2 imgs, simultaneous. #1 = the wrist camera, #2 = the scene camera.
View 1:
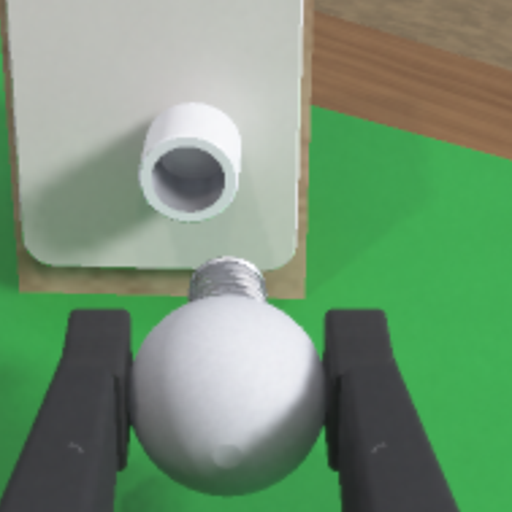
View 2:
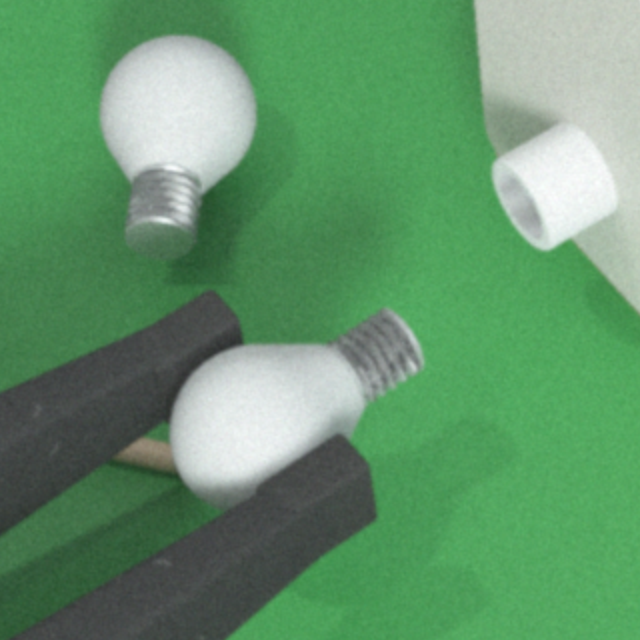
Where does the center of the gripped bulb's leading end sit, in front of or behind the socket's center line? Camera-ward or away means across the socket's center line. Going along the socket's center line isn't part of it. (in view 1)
behind

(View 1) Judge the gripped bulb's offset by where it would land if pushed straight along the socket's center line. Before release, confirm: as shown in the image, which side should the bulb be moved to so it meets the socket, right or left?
Left

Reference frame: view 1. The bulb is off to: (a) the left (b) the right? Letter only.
b

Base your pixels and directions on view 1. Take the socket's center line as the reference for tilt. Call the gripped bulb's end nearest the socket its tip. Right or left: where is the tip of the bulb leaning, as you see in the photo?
left

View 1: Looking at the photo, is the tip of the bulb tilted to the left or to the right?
To the left.
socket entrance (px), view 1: (188, 179)
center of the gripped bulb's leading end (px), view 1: (227, 288)
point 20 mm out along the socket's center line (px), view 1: (179, 238)
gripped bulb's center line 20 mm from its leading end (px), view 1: (227, 363)
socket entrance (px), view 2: (520, 205)
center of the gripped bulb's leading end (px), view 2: (403, 338)
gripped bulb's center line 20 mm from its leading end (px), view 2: (298, 405)
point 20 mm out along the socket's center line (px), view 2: (416, 265)
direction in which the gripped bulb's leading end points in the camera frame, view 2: [0.77, -0.50, 0.40]
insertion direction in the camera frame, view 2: [0.80, -0.47, 0.38]
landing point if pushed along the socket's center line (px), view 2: (549, 252)
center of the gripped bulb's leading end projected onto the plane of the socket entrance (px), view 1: (235, 202)
